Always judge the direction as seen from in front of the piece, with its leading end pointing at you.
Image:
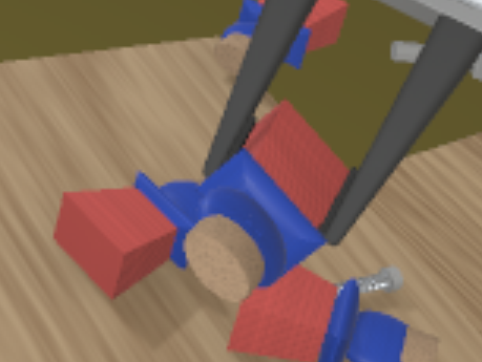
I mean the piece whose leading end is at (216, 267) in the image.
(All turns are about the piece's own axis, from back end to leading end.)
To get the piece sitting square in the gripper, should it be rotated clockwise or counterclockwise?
counterclockwise

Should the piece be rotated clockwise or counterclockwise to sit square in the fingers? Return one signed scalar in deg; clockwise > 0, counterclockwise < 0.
-25
